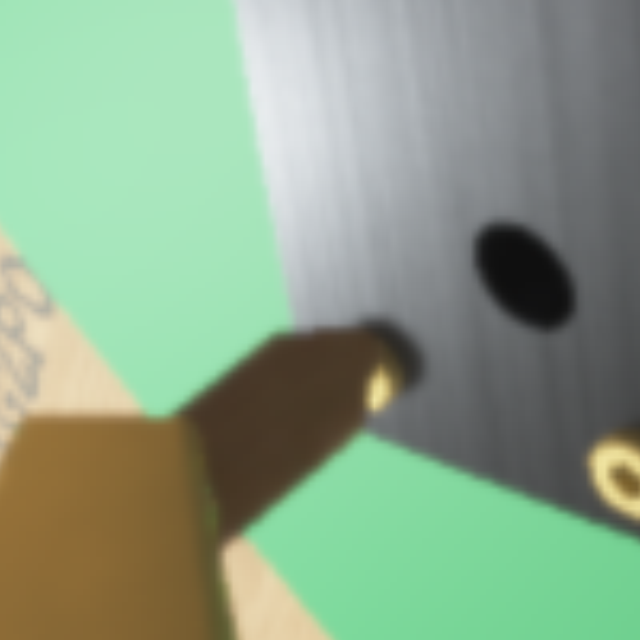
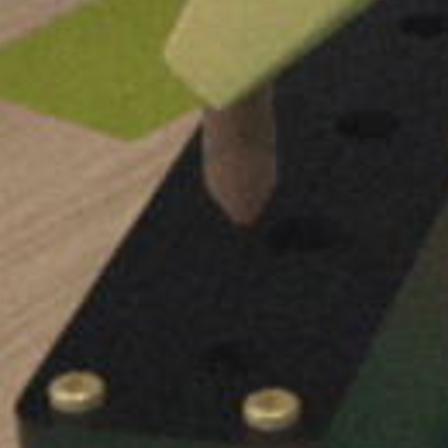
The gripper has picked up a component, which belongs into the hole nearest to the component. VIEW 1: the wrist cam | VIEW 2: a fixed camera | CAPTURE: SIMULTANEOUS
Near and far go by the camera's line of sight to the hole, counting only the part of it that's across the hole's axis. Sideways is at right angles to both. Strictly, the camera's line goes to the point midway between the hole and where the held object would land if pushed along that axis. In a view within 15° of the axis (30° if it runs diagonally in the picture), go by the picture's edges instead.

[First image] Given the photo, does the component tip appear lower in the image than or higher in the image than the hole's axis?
Higher
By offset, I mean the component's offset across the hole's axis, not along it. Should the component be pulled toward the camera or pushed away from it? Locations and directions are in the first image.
pushed
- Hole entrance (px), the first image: [523, 276]
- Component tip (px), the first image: [365, 343]
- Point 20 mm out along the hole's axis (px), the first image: [257, 491]
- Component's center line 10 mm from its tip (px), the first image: [223, 459]
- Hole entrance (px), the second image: [233, 357]
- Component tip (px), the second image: [243, 219]
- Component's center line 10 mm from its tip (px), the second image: [237, 119]
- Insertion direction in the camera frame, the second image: [0.05, 0.82, 0.57]
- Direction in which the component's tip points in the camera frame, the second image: [0.05, 0.81, 0.59]
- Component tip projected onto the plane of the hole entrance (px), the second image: [251, 338]
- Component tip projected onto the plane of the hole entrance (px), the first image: [524, 216]
